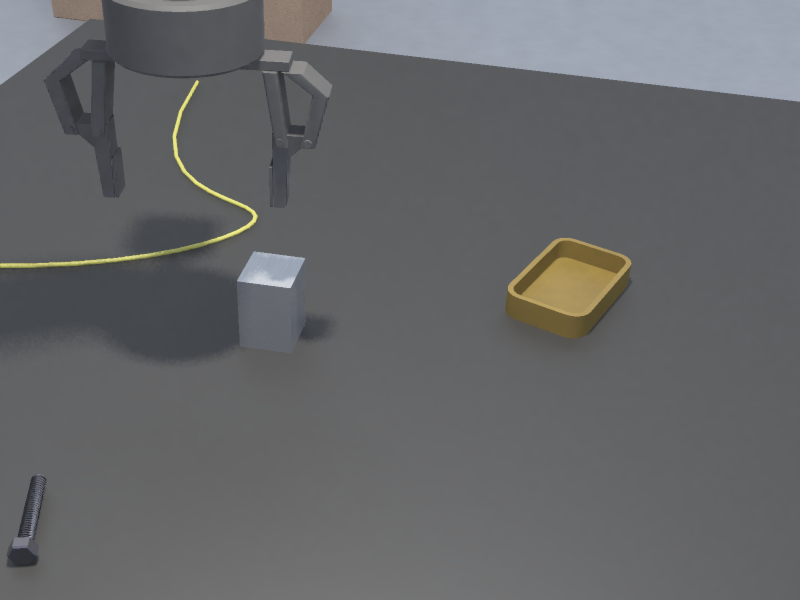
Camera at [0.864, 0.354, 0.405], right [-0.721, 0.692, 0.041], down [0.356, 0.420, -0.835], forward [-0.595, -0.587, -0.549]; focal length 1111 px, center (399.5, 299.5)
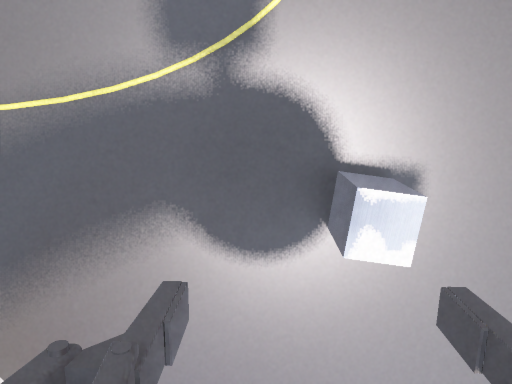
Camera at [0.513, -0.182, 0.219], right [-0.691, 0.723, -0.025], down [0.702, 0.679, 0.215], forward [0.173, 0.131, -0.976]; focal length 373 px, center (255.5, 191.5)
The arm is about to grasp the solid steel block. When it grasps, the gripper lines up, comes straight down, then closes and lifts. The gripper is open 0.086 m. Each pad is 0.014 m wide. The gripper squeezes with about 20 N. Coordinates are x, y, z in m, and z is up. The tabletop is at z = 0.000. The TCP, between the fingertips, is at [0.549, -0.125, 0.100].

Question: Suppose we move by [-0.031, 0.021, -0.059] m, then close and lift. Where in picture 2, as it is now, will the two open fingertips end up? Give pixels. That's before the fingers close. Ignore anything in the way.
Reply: [285, 226] and [460, 229]

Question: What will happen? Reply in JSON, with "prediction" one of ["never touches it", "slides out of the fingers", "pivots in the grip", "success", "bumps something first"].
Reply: {"prediction": "success"}

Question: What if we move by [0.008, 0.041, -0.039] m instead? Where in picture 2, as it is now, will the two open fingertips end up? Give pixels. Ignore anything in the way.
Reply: [259, 325] and [444, 329]
